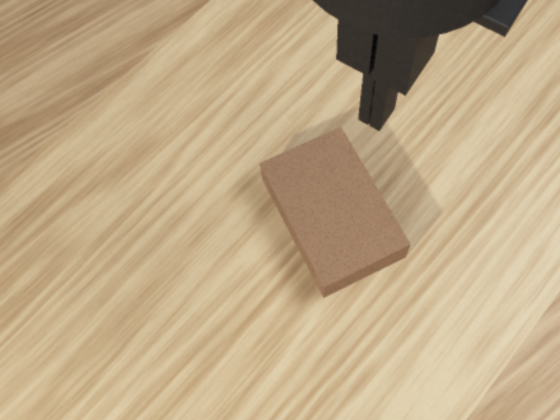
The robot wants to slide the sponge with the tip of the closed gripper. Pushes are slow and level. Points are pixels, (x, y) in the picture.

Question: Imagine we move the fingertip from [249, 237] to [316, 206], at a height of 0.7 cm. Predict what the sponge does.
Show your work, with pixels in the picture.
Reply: In the picture, it goes mostly right.
The center of mass is at [332, 210].
The push's line passes above the center of mass.
Pushing right, above the center of mass, turns it clockwise.
Answer: It slides, and turns clockwise by about 15° (seen from above).
